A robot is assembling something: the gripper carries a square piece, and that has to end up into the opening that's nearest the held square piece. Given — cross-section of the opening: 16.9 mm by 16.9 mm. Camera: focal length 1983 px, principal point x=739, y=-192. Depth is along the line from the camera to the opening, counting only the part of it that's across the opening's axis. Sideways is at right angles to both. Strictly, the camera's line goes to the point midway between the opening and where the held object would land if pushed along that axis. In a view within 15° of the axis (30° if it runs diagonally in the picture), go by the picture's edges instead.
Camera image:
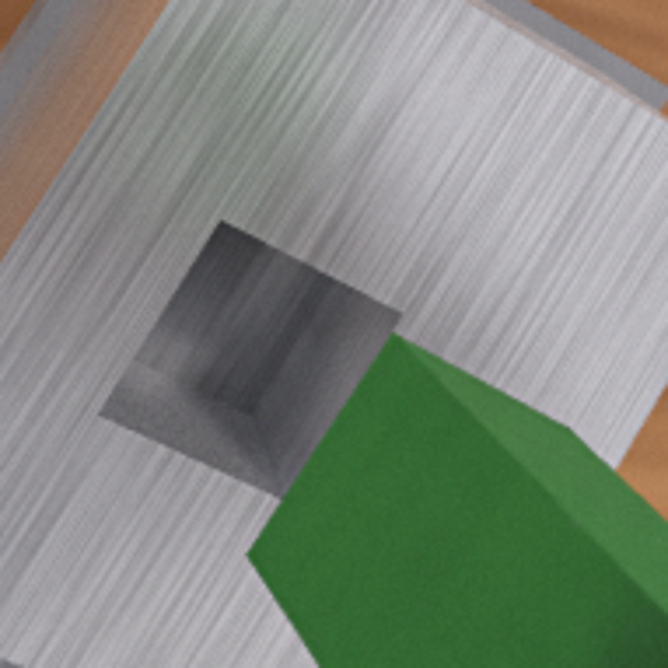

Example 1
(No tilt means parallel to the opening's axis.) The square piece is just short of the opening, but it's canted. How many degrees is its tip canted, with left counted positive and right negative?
+6°
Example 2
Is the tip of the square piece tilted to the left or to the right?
The tip is tilted to the left.
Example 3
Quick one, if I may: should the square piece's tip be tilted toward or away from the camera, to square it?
Away
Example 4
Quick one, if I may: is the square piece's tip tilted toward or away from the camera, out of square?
Toward
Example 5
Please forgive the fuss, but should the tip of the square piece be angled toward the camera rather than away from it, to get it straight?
No
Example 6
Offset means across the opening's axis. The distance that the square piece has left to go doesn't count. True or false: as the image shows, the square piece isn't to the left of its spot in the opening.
True
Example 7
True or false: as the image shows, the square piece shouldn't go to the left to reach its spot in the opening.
False
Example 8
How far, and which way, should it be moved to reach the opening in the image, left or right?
5.5 mm left
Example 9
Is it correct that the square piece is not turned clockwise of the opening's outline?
No
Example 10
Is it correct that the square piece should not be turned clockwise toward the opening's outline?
Yes
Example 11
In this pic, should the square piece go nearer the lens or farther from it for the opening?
Farther
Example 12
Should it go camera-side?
No.
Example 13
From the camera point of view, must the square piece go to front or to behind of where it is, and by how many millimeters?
To behind, 3.8 mm
